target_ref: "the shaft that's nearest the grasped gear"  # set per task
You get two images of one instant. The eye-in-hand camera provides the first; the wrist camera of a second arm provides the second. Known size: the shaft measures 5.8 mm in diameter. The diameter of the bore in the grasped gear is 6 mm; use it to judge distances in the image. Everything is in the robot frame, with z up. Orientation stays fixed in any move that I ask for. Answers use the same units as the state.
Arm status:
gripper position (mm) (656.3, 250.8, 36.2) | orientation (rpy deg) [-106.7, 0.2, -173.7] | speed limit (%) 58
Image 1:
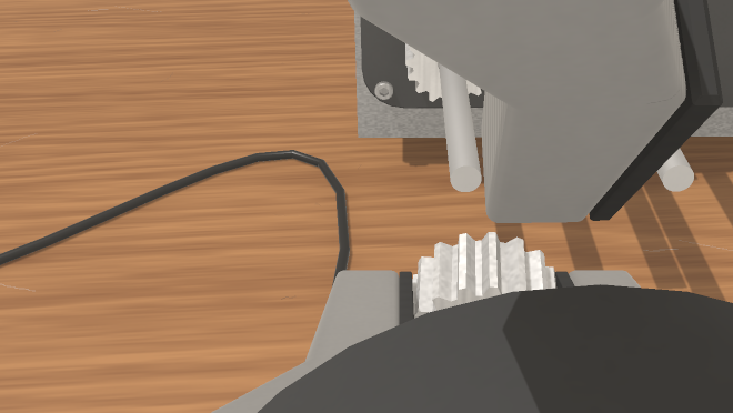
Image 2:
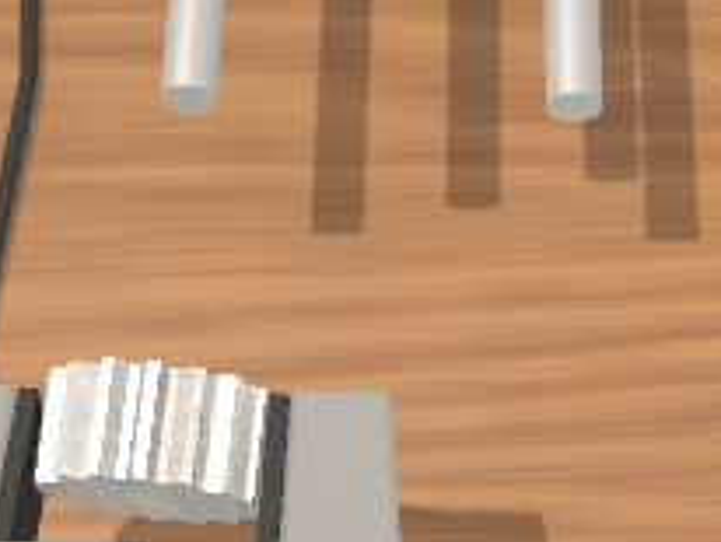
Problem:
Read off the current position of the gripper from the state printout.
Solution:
(656.3, 250.8, 36.2)
